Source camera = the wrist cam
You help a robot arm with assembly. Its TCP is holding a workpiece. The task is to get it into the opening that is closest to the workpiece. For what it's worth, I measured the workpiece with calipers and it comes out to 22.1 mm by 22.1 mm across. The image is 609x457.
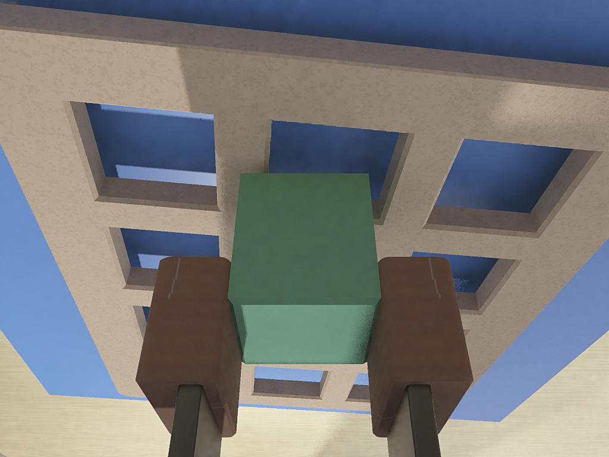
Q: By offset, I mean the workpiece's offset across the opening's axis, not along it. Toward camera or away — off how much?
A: 6 mm away from the camera.
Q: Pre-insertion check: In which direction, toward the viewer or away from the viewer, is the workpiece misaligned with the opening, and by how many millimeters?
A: Away from the viewer, 6 mm
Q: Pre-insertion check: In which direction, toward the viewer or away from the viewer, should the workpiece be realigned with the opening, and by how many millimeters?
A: Toward the viewer, 6 mm
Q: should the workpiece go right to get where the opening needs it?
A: yes
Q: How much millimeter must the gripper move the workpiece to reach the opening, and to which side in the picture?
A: 5 mm to the right
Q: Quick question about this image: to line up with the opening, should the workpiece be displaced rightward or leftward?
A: It should be displaced rightward.
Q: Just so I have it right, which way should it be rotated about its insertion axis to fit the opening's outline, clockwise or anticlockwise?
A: Clockwise
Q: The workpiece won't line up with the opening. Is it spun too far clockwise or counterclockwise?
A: It's spun 6° too far counterclockwise.
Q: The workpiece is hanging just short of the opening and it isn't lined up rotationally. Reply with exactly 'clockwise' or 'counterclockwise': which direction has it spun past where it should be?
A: counterclockwise
